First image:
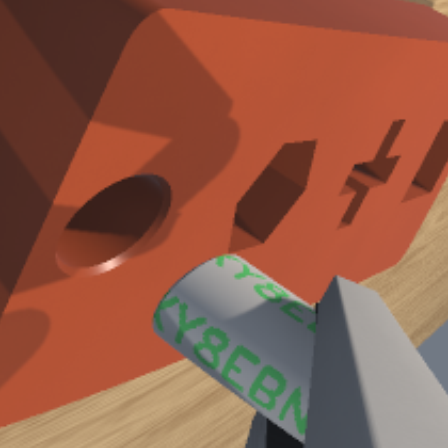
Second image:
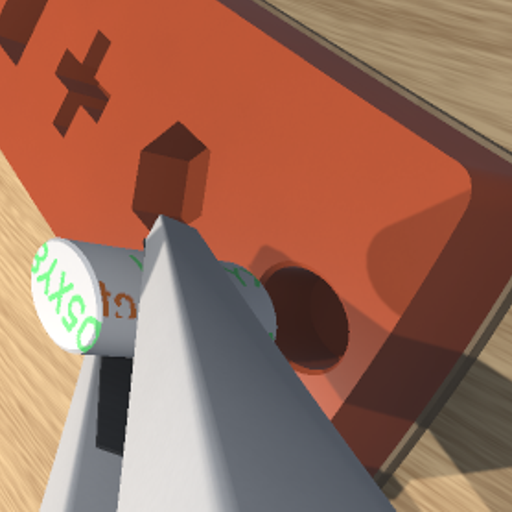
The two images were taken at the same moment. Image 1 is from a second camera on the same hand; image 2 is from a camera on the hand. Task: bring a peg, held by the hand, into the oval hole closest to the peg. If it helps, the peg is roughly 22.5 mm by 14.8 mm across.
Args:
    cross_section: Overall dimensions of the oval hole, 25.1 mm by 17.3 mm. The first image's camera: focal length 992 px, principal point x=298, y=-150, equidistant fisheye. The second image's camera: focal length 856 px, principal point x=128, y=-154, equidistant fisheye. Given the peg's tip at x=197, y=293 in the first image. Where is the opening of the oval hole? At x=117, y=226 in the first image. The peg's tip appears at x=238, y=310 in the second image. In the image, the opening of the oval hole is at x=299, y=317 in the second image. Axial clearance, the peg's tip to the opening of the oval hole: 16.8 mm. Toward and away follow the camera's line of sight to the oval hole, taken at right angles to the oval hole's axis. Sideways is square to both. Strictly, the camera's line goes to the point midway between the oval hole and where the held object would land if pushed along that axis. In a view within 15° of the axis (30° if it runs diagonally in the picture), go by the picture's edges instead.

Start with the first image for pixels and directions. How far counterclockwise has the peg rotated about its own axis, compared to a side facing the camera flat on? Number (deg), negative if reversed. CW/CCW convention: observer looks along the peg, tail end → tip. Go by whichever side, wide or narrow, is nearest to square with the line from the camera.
27
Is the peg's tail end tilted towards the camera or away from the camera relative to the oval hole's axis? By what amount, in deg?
0°
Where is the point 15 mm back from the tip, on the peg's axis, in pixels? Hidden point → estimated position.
x=278, y=352
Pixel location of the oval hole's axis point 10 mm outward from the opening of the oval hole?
x=165, y=263
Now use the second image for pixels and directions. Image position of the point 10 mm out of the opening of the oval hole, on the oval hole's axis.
x=263, y=315
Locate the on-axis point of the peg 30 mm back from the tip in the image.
x=98, y=298
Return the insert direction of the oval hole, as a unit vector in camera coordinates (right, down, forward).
[0.79, 0.38, 0.49]
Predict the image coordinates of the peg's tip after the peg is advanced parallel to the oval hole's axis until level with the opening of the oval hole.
x=301, y=312
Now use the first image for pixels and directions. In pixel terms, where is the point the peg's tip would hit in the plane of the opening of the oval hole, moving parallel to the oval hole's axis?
x=115, y=230
